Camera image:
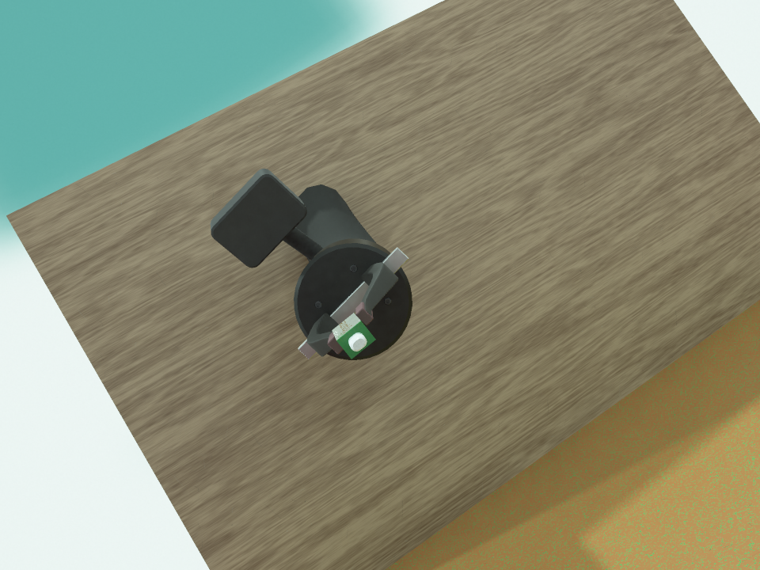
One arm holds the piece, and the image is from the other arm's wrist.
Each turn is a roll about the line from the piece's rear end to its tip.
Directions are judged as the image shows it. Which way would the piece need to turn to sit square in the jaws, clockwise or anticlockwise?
anticlockwise
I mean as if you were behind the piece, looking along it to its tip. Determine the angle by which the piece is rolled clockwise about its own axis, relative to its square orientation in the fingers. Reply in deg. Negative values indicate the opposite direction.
-8
